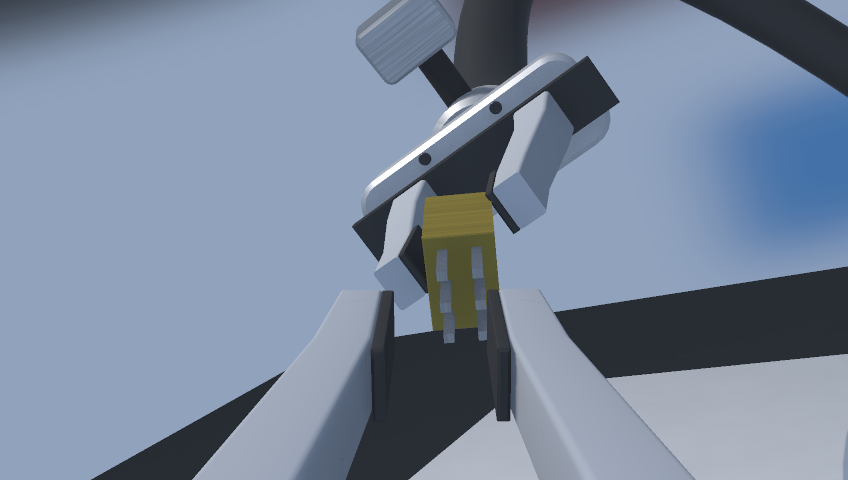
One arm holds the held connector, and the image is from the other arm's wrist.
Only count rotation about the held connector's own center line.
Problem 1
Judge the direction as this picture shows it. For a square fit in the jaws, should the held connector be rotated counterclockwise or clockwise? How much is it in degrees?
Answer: Counterclockwise, 31 degrees
